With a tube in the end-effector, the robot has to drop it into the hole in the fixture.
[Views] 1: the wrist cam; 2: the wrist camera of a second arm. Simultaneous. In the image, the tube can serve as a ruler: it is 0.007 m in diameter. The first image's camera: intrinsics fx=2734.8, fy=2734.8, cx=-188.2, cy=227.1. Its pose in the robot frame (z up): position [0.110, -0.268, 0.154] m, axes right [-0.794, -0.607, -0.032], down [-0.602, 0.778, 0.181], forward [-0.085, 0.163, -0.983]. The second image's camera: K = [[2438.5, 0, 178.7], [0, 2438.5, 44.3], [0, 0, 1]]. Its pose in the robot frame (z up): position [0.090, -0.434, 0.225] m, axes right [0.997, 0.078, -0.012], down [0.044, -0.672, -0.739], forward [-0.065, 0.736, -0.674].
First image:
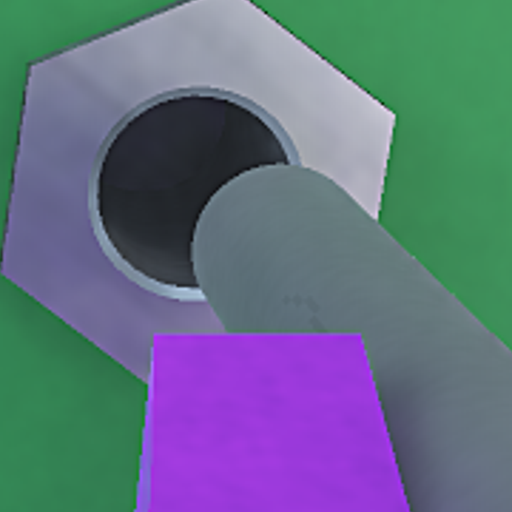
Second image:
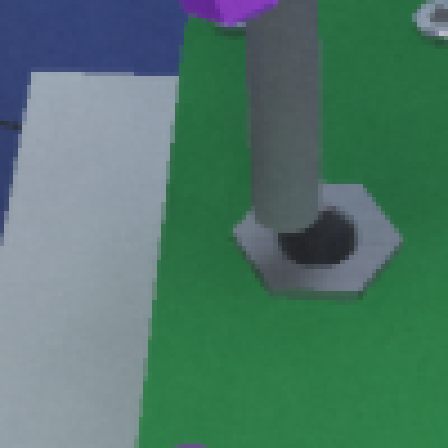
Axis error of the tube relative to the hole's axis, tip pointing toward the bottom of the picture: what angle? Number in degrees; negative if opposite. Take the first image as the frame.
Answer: -1

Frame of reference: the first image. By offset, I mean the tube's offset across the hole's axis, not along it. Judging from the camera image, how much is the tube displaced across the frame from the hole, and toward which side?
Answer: 2.9 mm toward the right

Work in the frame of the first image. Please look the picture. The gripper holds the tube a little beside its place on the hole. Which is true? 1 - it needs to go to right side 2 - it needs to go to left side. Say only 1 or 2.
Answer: 2

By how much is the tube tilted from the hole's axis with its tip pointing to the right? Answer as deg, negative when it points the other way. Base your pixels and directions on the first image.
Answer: -2

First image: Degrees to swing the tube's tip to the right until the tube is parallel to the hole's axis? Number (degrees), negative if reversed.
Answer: 2

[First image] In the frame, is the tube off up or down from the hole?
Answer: down

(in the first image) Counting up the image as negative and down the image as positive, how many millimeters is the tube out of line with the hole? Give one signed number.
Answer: +1.5 mm
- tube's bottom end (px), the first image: (279, 250)
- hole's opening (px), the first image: (196, 194)
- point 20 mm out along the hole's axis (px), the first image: (258, 292)
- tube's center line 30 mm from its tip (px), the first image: (449, 458)
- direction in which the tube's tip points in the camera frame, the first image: [0.00, -0.20, 0.98]
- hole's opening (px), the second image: (317, 235)
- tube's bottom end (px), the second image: (286, 208)
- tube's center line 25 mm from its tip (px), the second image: (281, 26)
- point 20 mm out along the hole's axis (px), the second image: (322, 94)
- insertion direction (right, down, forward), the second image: [0.01, 0.74, 0.67]
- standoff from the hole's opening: 4.3 mm
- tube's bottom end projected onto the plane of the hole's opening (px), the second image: (285, 237)
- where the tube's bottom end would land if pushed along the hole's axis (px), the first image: (265, 230)

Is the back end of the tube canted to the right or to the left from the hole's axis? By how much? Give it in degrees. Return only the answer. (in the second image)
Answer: left, 2°

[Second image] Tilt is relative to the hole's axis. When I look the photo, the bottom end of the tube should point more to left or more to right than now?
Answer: left
